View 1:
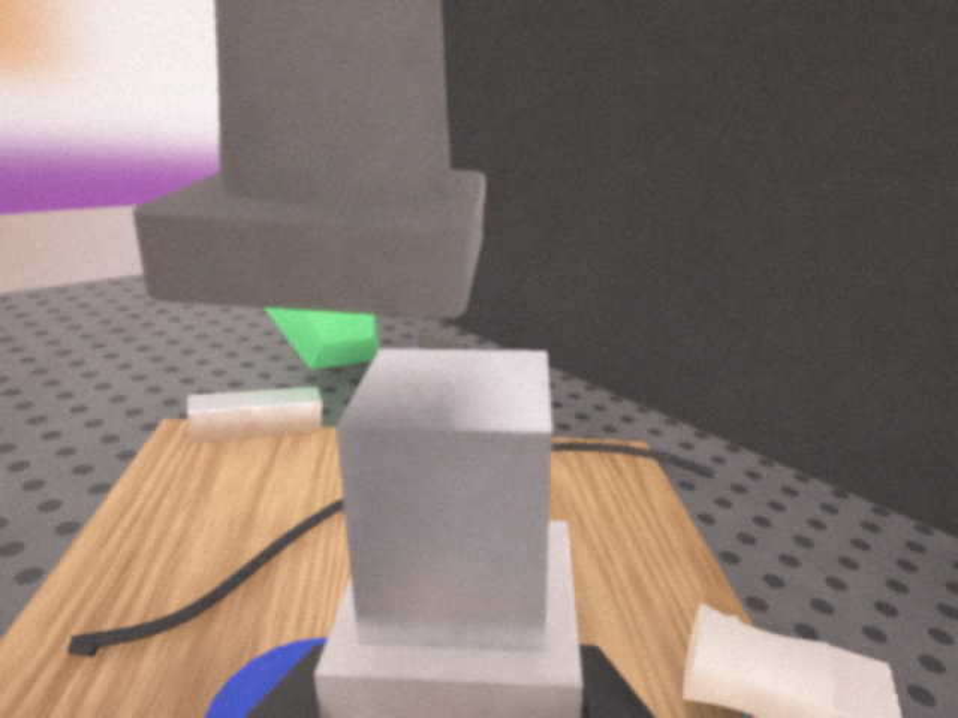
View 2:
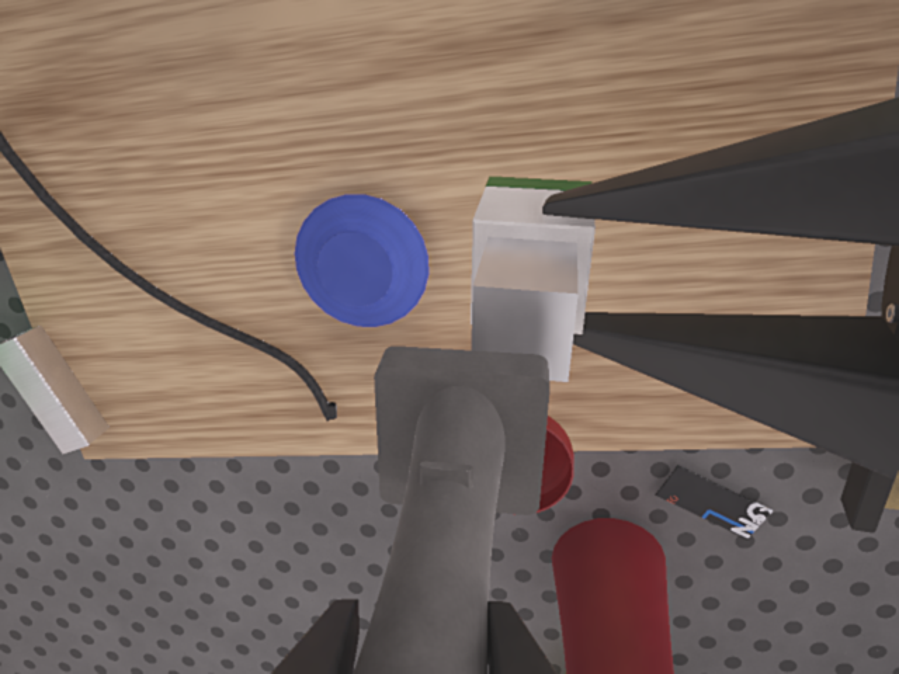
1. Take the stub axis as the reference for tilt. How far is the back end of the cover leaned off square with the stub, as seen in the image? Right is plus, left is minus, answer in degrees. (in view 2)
3°
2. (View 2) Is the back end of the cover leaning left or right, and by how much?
Right, 3°
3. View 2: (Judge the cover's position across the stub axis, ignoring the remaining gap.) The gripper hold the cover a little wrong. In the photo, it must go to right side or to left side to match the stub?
Right side
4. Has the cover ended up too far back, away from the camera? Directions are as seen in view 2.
Yes
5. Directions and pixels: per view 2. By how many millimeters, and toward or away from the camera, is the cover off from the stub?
15 mm away from the camera.
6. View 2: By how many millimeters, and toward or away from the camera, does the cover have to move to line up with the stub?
15 mm toward the camera.
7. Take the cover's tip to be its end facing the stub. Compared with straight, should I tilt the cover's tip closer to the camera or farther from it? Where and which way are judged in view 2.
Closer to the camera.
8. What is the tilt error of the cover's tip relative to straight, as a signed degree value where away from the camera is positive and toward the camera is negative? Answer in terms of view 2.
+4°
